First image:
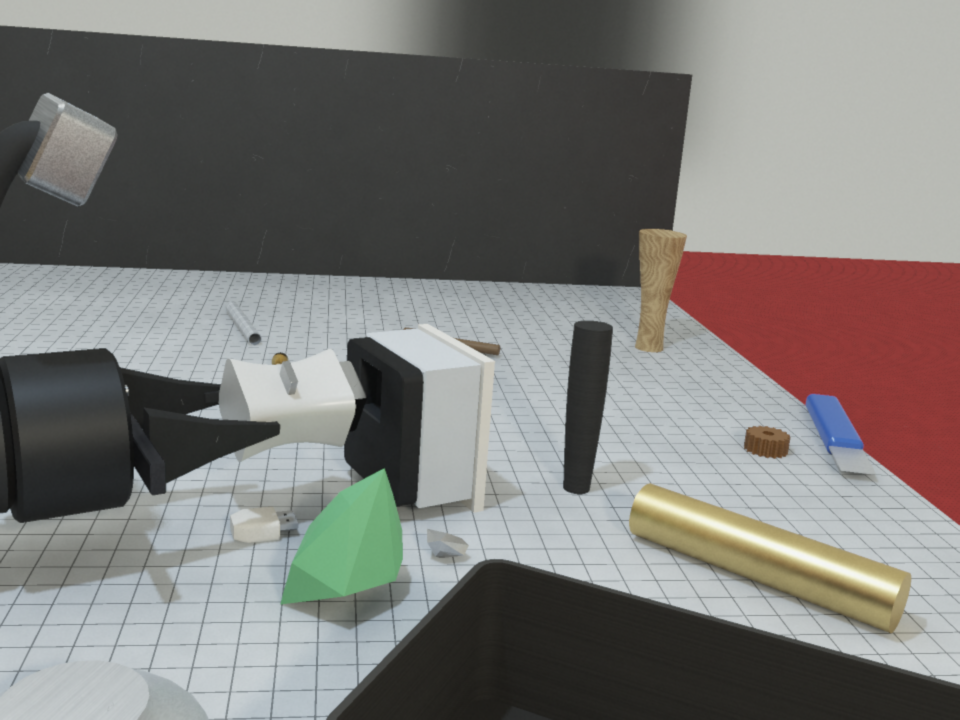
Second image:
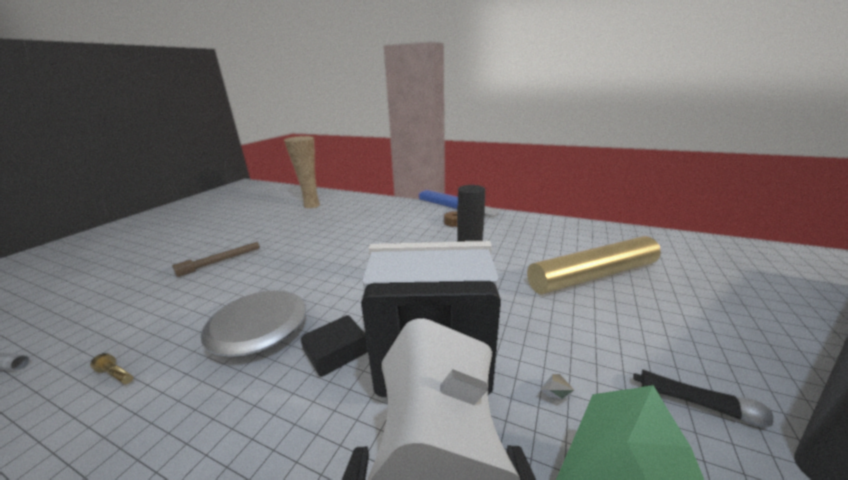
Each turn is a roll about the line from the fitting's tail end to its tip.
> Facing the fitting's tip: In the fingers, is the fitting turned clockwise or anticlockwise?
Anticlockwise
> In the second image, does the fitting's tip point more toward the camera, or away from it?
Away
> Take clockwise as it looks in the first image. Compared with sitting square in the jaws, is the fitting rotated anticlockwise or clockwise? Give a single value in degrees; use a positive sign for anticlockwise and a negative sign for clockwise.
-29
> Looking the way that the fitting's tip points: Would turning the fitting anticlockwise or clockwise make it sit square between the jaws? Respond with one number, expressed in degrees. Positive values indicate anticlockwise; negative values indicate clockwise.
29
